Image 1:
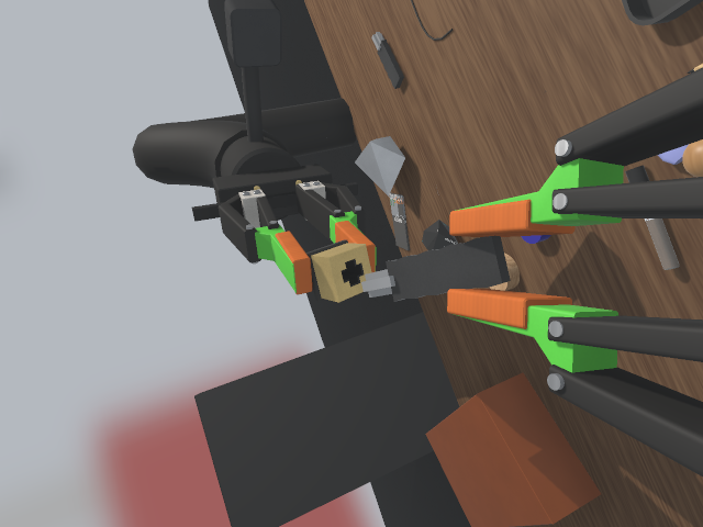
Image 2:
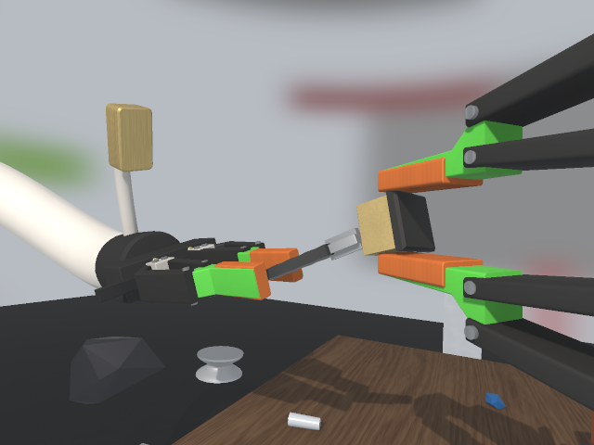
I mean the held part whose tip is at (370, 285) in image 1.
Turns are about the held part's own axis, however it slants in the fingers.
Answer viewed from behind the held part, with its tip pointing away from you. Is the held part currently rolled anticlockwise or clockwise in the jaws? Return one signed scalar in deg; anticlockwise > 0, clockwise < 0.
7
